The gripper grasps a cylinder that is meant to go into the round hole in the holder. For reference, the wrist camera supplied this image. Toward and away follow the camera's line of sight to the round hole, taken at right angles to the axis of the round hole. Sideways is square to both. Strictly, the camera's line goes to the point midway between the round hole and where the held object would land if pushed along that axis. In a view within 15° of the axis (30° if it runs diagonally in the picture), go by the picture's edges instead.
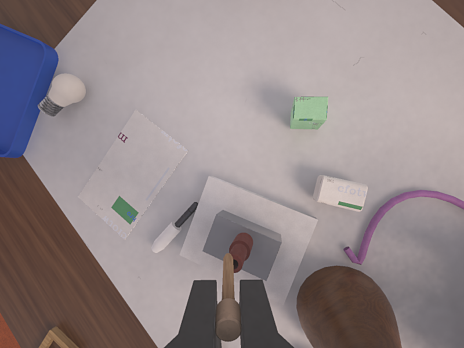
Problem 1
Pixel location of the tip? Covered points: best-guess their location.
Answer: x=228, y=256
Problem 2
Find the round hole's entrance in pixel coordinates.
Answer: x=233, y=264
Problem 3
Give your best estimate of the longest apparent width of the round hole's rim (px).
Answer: 10
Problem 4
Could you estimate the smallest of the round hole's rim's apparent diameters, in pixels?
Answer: 10
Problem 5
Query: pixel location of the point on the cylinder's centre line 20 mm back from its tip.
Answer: x=228, y=278
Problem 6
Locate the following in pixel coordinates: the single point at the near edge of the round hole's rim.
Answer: x=235, y=259
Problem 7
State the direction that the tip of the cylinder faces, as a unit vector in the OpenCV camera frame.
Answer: [-0.02, -0.13, 0.99]
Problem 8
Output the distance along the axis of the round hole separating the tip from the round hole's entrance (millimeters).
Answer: 9
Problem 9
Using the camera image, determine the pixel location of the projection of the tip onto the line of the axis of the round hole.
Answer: x=230, y=270
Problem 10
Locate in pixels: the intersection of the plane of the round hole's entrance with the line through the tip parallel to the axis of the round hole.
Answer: x=231, y=250
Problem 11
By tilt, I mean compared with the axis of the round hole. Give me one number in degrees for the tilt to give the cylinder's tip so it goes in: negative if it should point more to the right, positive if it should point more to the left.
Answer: -14°
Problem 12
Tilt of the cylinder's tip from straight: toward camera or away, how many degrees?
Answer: Toward, 2°
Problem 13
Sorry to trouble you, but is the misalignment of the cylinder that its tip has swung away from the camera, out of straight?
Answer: No
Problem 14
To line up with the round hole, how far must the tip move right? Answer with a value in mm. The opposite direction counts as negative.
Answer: +5
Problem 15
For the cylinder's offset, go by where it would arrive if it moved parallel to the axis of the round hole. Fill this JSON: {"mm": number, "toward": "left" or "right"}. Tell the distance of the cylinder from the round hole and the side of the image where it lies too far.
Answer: {"mm": 5, "toward": "left"}
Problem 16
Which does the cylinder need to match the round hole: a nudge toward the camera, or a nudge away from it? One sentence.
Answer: It needs a nudge away from the camera.
